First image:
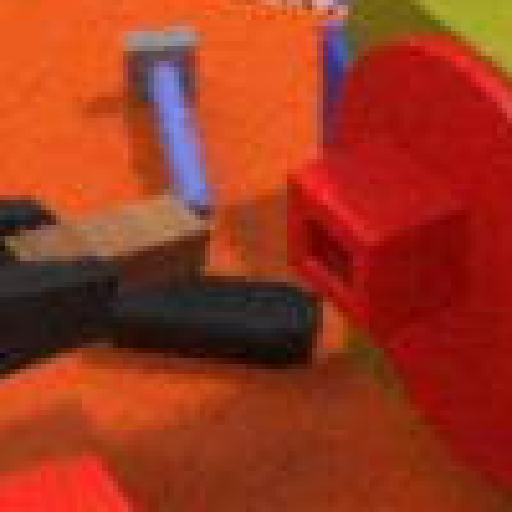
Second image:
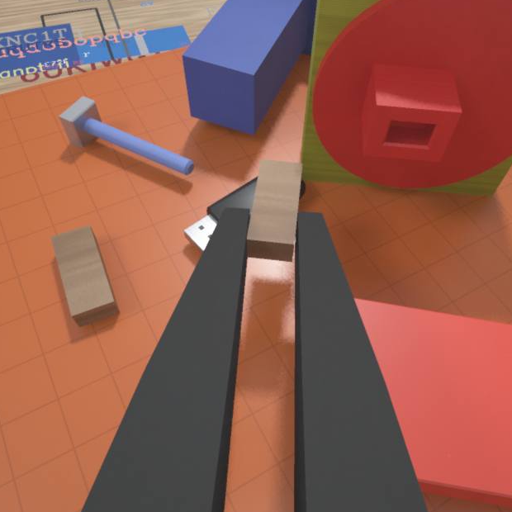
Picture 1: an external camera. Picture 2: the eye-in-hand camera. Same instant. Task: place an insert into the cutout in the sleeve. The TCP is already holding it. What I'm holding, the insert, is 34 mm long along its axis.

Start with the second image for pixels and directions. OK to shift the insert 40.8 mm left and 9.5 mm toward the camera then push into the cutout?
No. That move goes the wrong way. Swing the insert's tail end 4.3° away from the camera, pivoting on its tip. Move the insert 40.8 mm right and 9.5 mm toward the camera. Then slide it straight in.
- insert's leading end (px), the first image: (189, 229)
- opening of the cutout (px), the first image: (327, 256)
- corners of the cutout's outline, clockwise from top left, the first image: (305, 215), (350, 255), (350, 297), (305, 256)
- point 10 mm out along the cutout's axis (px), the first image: (277, 275)
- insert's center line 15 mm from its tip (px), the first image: (115, 250)
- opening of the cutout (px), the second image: (410, 135)
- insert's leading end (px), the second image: (281, 170)
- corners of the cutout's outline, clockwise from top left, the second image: (391, 122), (436, 126), (427, 147), (384, 143)
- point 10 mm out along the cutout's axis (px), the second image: (412, 158)
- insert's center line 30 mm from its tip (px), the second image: (271, 241)
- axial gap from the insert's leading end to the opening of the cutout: 3.9 mm
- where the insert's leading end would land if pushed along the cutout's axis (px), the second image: (282, 162)
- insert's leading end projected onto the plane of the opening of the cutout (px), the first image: (208, 222)
